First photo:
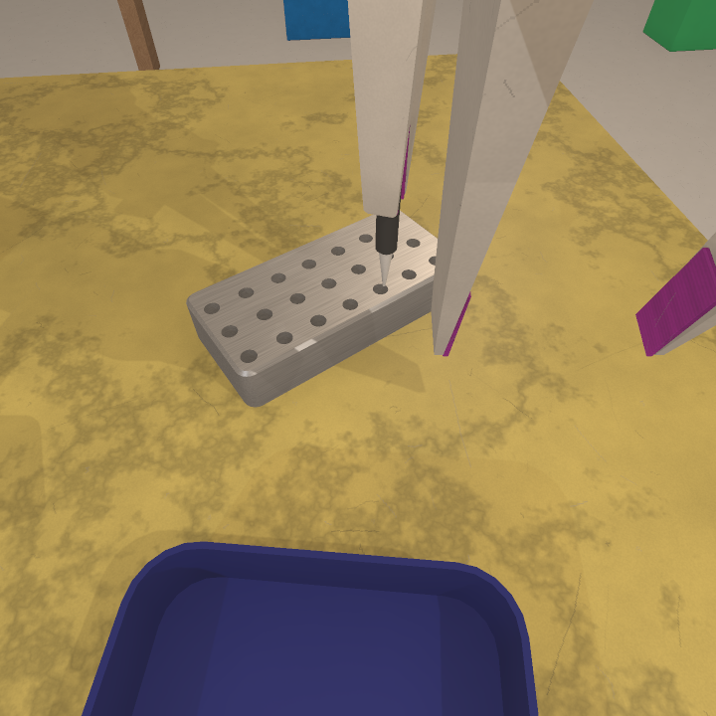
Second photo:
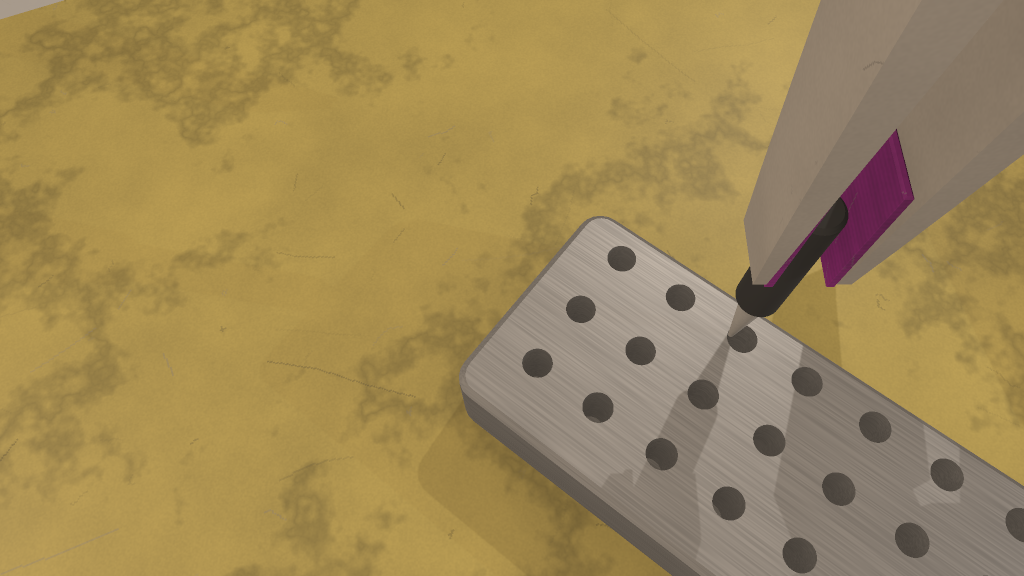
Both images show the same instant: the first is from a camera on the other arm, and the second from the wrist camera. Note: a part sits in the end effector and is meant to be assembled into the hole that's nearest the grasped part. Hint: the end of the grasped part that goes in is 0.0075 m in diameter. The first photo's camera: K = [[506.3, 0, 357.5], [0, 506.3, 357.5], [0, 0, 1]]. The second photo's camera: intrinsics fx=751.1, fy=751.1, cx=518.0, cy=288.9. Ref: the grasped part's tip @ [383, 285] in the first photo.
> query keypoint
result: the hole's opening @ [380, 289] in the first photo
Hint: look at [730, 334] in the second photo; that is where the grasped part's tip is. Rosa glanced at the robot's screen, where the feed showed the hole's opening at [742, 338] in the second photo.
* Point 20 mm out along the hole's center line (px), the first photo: [381, 259]
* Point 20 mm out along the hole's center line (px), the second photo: [764, 309]
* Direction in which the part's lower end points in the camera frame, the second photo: [0.00, 0.41, 0.91]
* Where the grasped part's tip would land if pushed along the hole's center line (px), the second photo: [730, 334]
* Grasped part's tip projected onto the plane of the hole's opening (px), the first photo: [383, 285]
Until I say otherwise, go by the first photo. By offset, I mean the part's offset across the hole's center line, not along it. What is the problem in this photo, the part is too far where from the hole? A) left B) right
B
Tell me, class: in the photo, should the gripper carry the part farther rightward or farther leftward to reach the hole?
It should carry it farther leftward.
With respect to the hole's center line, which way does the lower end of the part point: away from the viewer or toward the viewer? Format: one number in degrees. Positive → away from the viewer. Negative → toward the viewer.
0
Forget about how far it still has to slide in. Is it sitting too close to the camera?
No
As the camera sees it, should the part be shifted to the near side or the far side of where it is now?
the near side
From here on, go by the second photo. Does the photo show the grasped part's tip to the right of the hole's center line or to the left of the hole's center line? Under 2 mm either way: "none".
Left
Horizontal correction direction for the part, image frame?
right
